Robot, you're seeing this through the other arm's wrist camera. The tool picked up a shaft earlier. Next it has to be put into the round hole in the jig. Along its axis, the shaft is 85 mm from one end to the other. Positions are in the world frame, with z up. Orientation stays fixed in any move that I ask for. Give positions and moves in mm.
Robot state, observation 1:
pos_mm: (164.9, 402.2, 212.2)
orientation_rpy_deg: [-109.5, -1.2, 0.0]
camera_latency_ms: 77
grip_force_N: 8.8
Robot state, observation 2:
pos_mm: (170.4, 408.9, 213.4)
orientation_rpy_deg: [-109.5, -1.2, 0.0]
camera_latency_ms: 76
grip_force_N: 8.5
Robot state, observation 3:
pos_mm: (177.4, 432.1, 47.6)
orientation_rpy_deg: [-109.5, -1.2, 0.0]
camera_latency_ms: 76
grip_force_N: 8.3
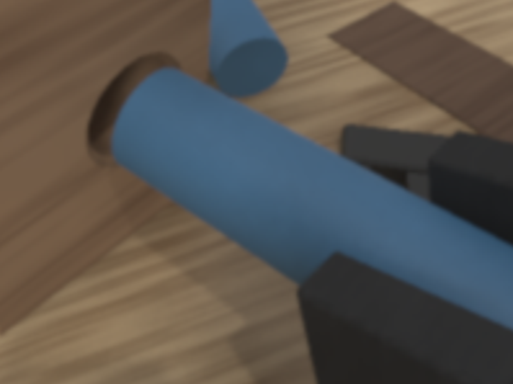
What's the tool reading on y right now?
432.1 mm
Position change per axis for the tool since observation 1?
(12.5, 29.9, -164.6)
